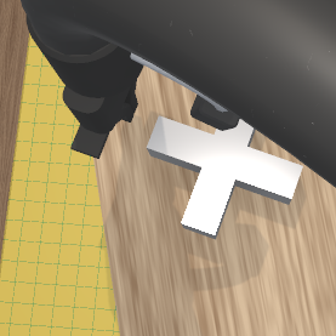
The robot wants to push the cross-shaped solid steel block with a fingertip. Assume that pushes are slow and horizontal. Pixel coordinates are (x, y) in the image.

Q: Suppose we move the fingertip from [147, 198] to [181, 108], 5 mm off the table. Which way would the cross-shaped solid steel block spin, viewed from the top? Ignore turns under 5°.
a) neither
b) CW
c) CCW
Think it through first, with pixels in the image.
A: In the image, it goes mostly up.
The center of mass is at [224, 160].
The push's line passes left of the center of mass.
Pushing up, left of the center of mass, turns it clockwise.
Answer: b
